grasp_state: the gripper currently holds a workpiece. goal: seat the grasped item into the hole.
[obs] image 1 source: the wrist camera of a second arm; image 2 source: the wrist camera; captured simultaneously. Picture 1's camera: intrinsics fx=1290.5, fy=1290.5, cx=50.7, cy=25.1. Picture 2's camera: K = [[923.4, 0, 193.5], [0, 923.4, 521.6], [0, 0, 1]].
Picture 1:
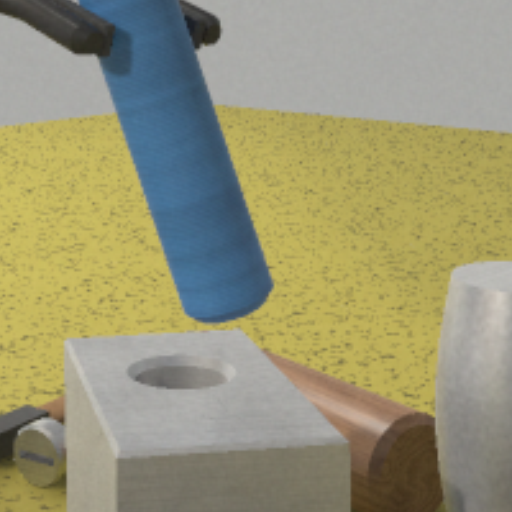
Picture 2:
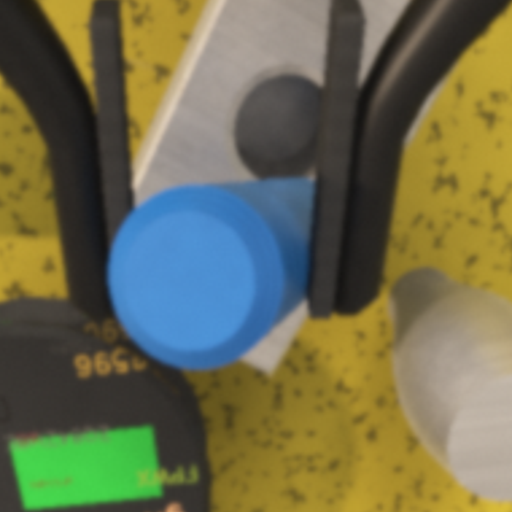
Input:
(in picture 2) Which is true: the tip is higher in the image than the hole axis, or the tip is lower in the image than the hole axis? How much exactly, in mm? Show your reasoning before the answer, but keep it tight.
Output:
Tip at (299, 234), hole at (286, 133)
Gap along the axis ≈ 13.4 mm
Pushed straight in, it lands at (291, 214)
Its miss has a component of 81.0 px toward the bottom of the picture
Scale that way ≈ 6.74 px/mm
Offset = 81.0 / 6.74 = 12.0 mm
Answer: Lower, 12.0 mm

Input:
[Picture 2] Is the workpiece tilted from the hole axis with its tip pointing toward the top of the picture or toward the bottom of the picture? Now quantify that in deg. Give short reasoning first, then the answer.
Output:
Tip at (299, 234)
50 mm back along its center line: (223, 267)
If it were straight, that would be at (350, 354)
The difference has a component of 79.5 px toward the top of the picture
At about 9.84 px/mm, that's 79.5 / 9.84 = 8.1 mm
Its back end leans asin(8.1 / 50) = 9° that way, so its tip points toward the bottom of the picture
Answer: Down, 9°

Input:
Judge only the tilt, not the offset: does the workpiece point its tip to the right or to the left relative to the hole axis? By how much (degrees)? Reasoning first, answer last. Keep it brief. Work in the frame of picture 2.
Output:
Tip at (299, 234)
50 mm back along its center line: (223, 267)
If it were straight, that would be at (350, 354)
The difference has a component of 129.3 px to the left
At about 10.05 px/mm, that's 129.3 / 10.05 = 12.9 mm
Its back end leans asin(12.9 / 50) = 15° that way, so its tip points to the right
Answer: Right, 15°
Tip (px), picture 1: (232, 309)
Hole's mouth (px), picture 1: (181, 371)
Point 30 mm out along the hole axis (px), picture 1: (178, 201)
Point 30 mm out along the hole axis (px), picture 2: (308, 168)
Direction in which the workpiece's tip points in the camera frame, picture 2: [0.25, -0.35, 0.90]
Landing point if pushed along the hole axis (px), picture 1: (233, 387)

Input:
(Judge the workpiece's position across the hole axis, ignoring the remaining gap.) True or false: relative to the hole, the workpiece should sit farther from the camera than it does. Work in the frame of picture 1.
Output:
True

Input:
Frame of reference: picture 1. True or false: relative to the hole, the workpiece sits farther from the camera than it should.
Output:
False
